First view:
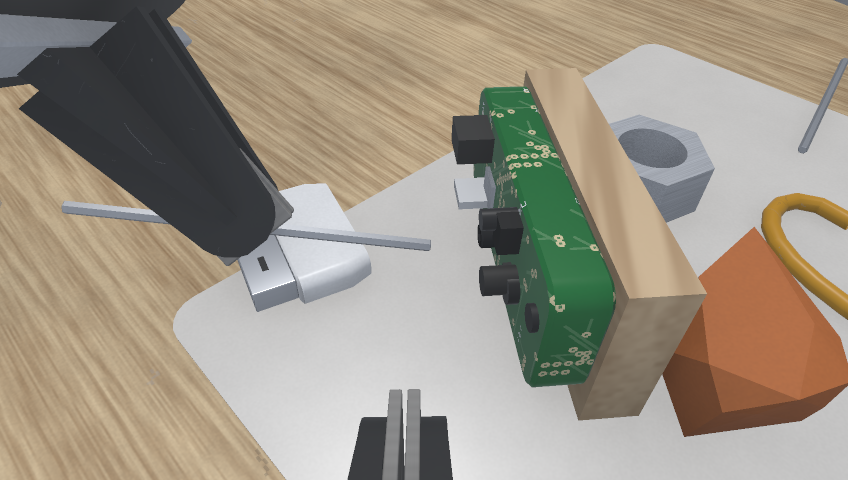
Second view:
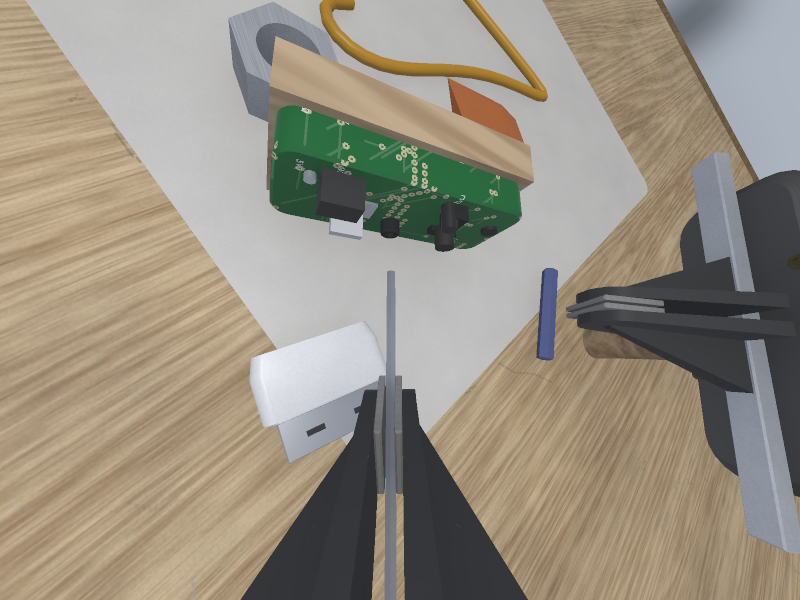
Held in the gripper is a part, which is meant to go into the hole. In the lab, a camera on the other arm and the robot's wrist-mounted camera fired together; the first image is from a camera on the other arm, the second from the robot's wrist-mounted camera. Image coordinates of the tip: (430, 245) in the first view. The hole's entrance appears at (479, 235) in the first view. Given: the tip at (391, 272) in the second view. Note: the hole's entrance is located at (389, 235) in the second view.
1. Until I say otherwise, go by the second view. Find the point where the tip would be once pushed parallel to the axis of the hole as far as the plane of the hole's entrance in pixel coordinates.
(391, 237)
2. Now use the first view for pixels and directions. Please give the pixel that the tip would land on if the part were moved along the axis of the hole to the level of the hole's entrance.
(479, 242)
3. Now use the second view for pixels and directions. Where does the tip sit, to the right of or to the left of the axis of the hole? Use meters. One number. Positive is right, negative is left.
+0.0005
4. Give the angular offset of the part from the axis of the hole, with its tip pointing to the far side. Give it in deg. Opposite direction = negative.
+10
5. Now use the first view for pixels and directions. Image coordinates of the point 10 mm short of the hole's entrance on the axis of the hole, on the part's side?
(439, 237)
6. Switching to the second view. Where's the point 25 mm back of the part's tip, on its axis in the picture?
(390, 347)
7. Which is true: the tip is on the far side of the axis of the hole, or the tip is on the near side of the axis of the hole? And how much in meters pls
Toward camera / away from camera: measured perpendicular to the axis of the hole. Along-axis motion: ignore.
0.0017 m to the far side
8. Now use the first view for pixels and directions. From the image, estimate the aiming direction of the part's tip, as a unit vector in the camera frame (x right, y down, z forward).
[0.98, 0.10, 0.15]
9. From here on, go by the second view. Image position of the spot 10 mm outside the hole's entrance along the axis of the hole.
(389, 263)
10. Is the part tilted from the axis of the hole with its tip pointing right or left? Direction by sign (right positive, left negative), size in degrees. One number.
0
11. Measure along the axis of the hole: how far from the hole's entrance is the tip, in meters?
0.0124 m
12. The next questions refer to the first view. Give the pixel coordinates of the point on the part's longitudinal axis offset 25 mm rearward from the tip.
(328, 234)
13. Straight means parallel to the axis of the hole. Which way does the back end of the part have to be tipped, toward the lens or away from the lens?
Away from the lens
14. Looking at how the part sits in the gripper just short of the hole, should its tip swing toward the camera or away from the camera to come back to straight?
Its tip should swing 4° toward the camera.
